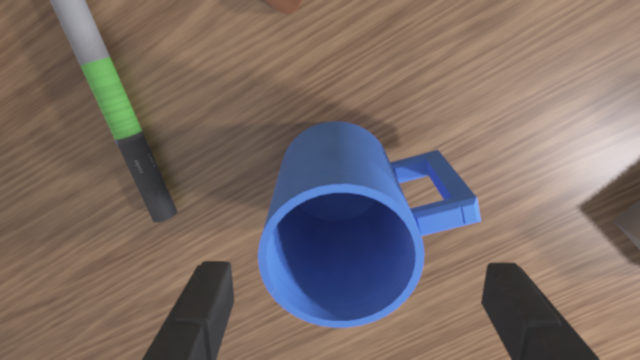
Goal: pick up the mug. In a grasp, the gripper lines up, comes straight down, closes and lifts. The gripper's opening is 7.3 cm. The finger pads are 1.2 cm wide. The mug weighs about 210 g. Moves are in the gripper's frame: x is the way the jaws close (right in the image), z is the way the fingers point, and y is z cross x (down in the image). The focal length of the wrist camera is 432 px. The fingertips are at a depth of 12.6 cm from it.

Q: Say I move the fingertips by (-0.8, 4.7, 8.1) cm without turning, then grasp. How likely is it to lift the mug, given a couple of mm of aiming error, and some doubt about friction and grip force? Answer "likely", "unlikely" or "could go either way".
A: could go either way

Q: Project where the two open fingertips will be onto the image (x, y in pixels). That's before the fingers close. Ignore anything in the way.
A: (256, 267) and (400, 267)

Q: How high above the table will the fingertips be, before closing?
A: 6.9 cm
